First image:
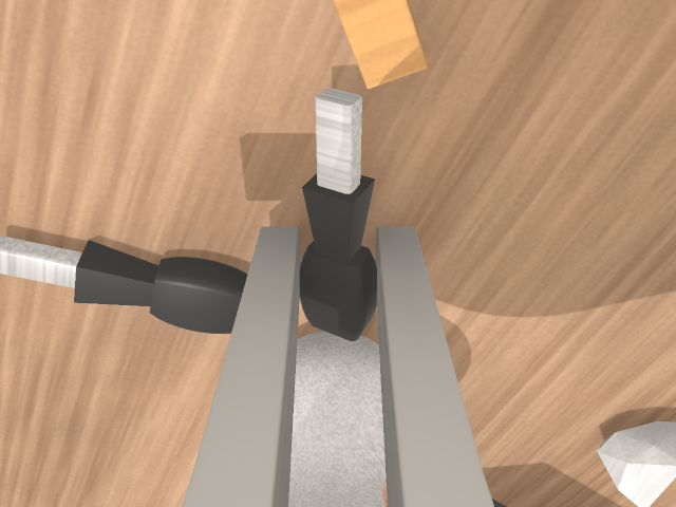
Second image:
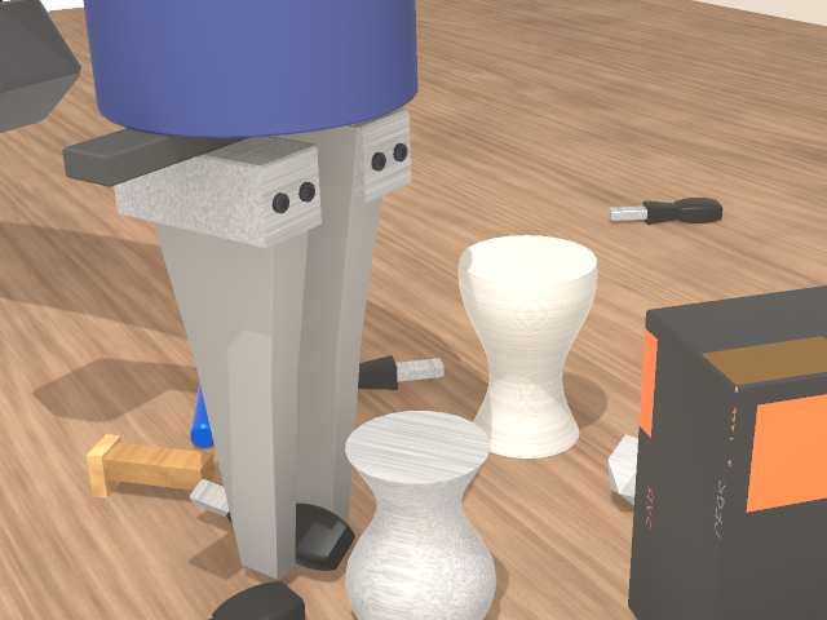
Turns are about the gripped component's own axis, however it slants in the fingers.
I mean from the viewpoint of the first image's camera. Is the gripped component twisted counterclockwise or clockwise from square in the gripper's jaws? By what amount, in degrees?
29° clockwise
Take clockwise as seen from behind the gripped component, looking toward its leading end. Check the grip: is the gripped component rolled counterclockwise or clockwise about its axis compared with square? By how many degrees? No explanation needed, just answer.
29° counterclockwise
